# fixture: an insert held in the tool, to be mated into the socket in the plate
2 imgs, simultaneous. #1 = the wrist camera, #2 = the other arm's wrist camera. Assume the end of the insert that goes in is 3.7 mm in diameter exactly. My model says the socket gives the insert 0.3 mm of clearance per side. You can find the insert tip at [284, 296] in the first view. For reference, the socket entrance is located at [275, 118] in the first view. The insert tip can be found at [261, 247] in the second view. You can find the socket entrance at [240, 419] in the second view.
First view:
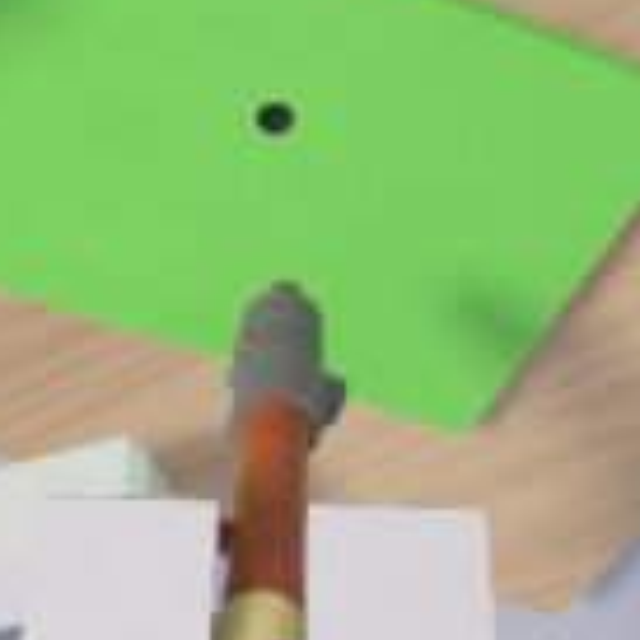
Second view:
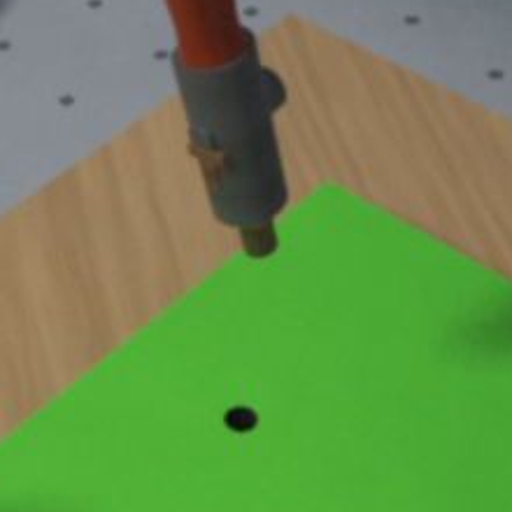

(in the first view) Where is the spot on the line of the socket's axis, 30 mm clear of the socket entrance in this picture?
[269, 312]

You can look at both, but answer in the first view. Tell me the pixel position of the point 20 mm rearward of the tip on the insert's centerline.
[276, 406]

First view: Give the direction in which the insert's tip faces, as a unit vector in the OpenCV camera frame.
[0.06, -0.61, 0.79]

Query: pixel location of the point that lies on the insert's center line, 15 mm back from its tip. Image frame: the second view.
[231, 127]

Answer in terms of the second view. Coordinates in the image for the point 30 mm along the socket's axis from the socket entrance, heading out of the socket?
[252, 232]

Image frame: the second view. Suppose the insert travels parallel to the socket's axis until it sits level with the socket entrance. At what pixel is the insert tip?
[249, 412]

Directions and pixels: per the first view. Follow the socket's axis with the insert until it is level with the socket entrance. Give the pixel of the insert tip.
[288, 124]

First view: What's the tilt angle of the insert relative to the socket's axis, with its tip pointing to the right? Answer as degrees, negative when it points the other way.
1

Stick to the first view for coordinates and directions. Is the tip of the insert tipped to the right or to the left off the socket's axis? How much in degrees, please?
Right, 1°

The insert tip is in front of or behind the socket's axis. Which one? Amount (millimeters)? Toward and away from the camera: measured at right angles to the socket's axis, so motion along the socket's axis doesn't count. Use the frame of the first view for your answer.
Behind, 0.6 mm

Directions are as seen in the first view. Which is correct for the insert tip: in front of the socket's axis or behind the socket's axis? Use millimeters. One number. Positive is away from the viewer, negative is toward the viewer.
0.6

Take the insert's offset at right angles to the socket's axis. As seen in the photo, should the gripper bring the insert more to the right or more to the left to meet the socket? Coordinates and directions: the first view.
It should bring it more to the left.

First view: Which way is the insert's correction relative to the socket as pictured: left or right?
Left

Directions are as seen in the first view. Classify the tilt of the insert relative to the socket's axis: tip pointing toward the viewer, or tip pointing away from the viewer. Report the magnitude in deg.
Away, 14°
